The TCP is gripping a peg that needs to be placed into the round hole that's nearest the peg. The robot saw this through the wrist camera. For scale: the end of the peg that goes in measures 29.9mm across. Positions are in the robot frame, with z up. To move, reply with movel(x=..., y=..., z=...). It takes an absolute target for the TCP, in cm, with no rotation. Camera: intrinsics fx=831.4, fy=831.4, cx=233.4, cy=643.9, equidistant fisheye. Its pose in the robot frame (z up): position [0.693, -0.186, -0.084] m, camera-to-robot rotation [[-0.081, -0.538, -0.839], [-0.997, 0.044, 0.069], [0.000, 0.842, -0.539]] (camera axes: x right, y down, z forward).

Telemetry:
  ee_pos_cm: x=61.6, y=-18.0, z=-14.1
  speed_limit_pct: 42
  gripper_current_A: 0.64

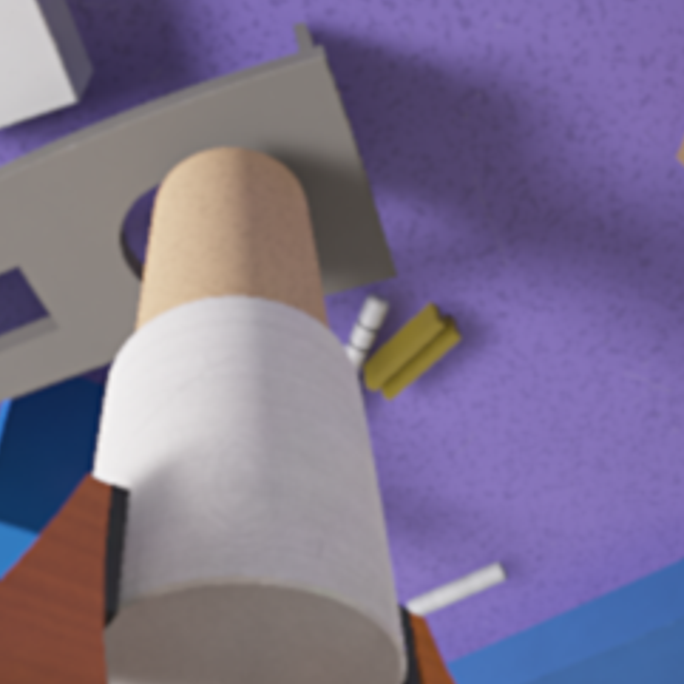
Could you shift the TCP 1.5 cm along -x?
movel(x=60.1, y=-18.0, z=-14.1)
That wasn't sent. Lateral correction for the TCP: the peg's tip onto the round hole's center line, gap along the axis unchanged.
movel(x=60.7, y=-17.1, z=-14.1)
